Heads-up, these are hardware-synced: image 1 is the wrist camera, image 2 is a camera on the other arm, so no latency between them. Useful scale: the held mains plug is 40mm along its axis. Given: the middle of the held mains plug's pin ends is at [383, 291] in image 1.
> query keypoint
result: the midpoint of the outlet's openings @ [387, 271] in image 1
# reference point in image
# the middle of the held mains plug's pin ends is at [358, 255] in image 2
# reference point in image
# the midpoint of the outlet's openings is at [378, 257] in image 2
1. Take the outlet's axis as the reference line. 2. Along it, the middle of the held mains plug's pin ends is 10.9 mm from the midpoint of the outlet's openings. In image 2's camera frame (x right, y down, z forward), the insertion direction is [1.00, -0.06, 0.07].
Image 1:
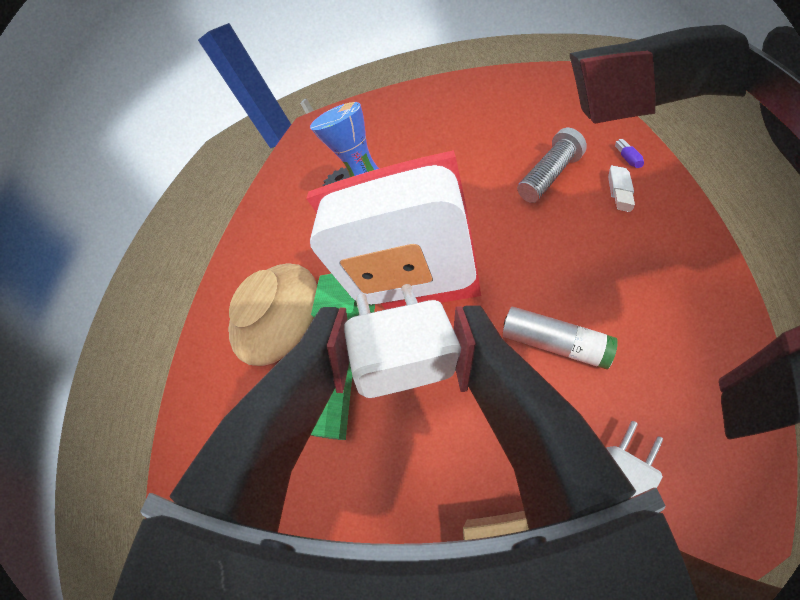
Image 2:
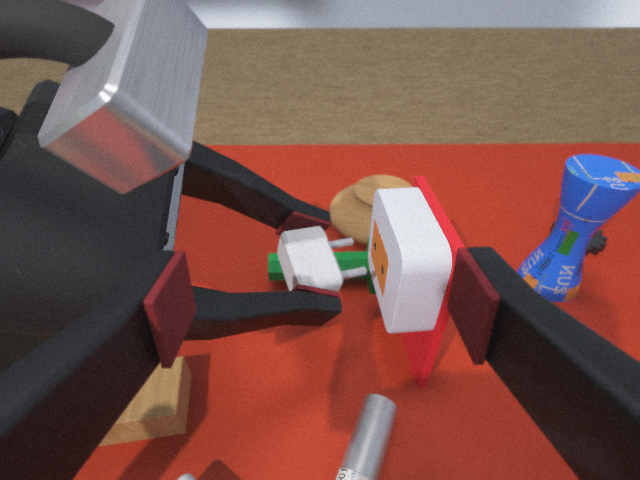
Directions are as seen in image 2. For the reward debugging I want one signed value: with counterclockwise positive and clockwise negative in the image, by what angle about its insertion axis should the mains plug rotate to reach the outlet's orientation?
17°
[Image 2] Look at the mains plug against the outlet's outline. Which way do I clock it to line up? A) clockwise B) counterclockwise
B
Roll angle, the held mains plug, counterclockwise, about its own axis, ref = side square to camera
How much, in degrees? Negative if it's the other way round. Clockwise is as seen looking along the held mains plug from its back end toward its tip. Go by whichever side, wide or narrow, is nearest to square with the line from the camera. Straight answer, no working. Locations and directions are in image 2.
28
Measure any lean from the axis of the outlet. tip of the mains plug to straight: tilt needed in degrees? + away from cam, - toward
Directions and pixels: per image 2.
-16°
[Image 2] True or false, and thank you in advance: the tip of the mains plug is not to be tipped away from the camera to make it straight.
True
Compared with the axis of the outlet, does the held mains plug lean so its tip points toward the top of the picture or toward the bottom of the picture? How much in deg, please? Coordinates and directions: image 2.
up, 7°
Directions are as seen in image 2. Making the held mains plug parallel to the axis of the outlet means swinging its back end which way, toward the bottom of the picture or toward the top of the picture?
up
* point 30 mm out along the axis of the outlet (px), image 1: [386, 334]
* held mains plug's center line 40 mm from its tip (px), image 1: [409, 376]
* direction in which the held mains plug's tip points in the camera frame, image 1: [-0.25, -0.71, 0.65]
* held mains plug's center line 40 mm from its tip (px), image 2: [288, 269]
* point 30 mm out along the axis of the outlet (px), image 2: [323, 261]
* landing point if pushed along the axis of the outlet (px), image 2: [378, 254]
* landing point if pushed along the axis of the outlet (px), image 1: [384, 270]
